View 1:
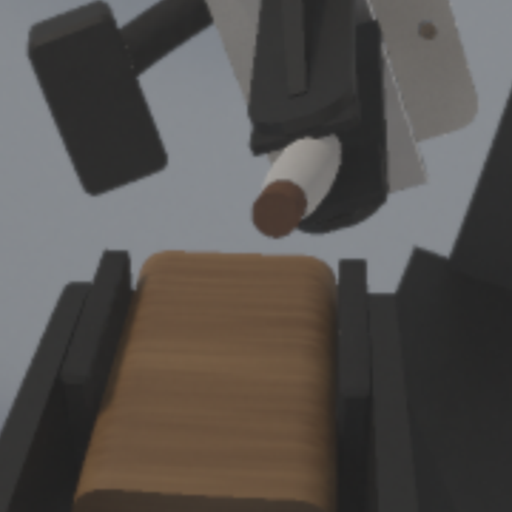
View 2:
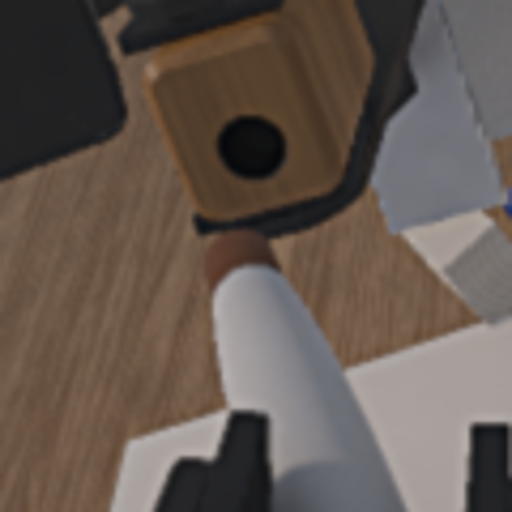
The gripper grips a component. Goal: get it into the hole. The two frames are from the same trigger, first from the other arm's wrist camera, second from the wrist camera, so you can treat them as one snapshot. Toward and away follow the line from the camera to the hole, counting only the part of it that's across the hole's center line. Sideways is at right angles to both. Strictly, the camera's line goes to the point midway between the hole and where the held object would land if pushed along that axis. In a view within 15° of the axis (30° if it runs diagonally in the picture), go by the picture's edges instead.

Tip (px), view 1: (275, 215)
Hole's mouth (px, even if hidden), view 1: (261, 320)
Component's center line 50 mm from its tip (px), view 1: (318, 151)
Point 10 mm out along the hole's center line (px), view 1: (267, 264)
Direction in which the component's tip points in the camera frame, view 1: [-0.11, 0.01, -0.99]
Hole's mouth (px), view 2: (252, 148)
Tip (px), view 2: (238, 260)
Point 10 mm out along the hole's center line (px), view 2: (233, 190)
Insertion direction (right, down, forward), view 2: [0.07, -0.31, 0.95]
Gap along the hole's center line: 26.1 mm
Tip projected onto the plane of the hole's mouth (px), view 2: (285, 138)
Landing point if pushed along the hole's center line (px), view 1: (261, 348)
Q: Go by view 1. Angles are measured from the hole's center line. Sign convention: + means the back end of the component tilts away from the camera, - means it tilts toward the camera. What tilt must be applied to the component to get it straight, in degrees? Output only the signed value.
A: -18
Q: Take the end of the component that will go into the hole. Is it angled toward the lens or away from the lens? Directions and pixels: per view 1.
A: Toward the lens
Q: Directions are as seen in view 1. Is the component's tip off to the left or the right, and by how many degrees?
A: The left, 7°
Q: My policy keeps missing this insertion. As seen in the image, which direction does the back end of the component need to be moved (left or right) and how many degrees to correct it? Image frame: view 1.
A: Left, 7 degrees
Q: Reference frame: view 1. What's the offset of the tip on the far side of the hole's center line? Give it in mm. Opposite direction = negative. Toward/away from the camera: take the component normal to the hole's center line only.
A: 3.6
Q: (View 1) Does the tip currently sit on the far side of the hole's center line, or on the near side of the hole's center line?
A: Far side
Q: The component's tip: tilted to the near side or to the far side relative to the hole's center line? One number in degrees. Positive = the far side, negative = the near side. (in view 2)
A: 8
